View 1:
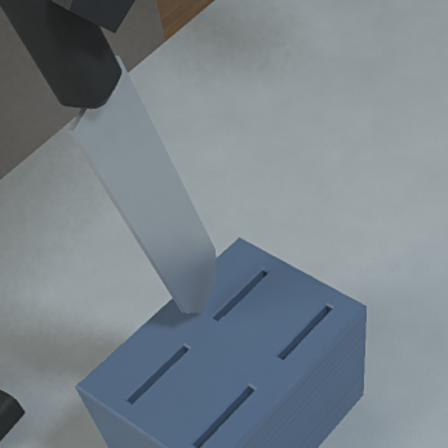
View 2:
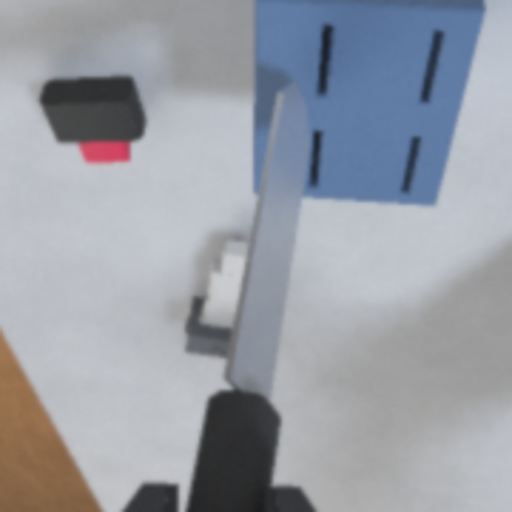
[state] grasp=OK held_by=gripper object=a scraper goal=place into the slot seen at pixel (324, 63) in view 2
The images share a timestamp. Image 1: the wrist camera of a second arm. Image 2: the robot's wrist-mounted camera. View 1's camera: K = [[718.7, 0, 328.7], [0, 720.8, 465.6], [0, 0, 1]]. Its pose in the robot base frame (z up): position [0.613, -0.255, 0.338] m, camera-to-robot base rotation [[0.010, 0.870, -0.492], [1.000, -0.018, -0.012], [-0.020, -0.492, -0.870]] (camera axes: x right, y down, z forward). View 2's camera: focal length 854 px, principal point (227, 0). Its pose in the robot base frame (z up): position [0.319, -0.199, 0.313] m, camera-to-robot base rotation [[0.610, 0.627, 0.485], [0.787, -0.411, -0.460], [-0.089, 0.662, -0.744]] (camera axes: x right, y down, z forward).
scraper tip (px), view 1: (208, 297)
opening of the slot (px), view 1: (240, 293)
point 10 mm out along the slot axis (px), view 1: (236, 271)
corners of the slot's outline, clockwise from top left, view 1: (212, 316), (262, 268), (268, 271), (218, 320)
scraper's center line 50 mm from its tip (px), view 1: (140, 175)
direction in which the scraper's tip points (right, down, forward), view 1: [0.20, 0.42, 0.88]
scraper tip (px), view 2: (299, 93)
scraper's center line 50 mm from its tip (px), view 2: (266, 282)
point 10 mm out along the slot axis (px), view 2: (324, 93)
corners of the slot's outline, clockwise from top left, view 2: (322, 26), (332, 26), (326, 97), (316, 97)
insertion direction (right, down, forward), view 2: [0.09, -0.66, 0.74]
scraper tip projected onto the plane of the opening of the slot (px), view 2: (299, 86)
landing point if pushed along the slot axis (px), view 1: (209, 302)
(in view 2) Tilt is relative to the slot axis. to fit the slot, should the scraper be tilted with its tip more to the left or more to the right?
left
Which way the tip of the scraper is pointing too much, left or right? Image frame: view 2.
It points too much to the right.
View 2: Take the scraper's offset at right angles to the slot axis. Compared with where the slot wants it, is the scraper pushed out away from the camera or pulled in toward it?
Pushed out
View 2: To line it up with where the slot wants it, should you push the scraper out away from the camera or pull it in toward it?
Pull in
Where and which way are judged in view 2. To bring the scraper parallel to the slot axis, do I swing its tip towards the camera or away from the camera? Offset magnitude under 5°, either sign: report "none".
away
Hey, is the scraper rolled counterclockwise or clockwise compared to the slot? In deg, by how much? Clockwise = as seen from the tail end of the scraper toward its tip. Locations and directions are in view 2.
counterclockwise, 17°
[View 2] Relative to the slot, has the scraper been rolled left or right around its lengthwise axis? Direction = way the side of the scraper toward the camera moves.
left
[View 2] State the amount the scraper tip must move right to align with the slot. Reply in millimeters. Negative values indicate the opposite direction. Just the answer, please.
6.2
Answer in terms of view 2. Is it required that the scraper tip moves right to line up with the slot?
yes
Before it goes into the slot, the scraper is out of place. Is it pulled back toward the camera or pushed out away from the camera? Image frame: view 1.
Pulled back
